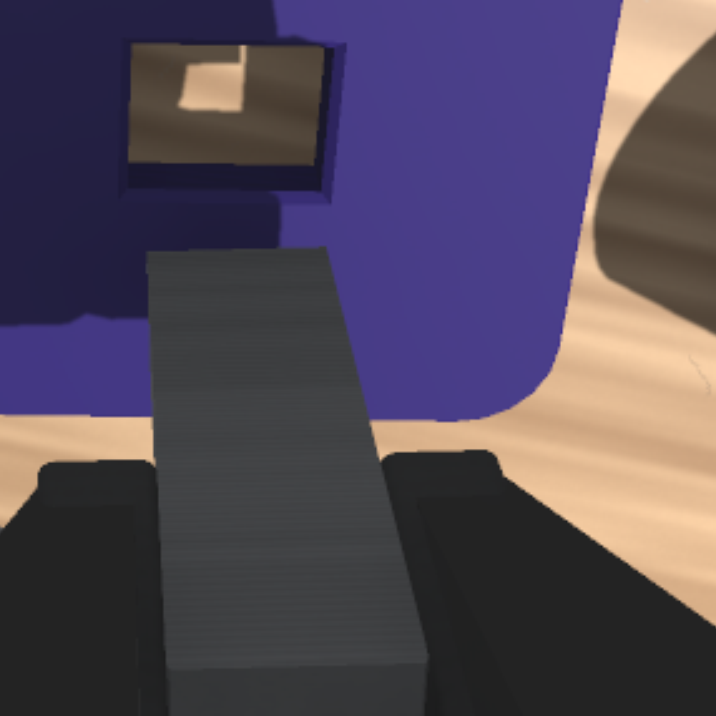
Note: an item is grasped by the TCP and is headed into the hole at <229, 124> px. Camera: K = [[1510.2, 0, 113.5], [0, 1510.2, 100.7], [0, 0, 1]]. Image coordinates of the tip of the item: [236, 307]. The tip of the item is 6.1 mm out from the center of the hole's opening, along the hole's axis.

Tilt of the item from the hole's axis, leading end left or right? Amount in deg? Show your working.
Leading end at [236, 307]
30 mm back along its center line: [268, 543]
If it were straight, that would be at [268, 543]
The difference has a component of 0.0 px right
At about 14.03 px/mm, that's 0.0 / 14.03 = 0.0 mm
Its tail end leans asin(0.0 / 30) = 0° that way
Answer: 0°
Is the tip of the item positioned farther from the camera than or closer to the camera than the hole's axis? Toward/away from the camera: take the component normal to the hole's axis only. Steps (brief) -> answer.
Leading end at [236, 307], hole at [229, 124]
Gap along the axis ≈ 6.1 mm
Pushed straight in, it lands at [231, 270]
Its miss has a component of 144.9 px farther from the camera
Scale that way ≈ 9.57 px/mm
Offset = 144.9 / 9.57 = 15.1 mm
Answer: Farther
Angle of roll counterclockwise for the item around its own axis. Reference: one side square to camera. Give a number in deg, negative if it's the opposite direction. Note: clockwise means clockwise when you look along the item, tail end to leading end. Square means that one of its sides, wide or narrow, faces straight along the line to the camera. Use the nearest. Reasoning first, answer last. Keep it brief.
Across its leading end, its midline runs from [148, 309] to [323, 304]
Square to the camera, that would run from [149, 318] to [323, 296]
So it's rolled about 7° clockwise
Answer: -7
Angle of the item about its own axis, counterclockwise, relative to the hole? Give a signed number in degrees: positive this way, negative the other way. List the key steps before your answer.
Across its leading end, its midline runs from [148, 309] to [323, 304]
Matched to the hole, that would run from [148, 305] to [323, 308]
So it's rolled about 3° counterclockwise
Answer: 3
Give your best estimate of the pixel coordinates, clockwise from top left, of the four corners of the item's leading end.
[147, 250], [326, 245], [321, 361], [149, 366]
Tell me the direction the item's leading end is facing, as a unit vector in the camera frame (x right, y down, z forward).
[0.00, -0.44, 0.90]
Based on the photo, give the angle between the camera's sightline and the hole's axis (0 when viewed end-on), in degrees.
27
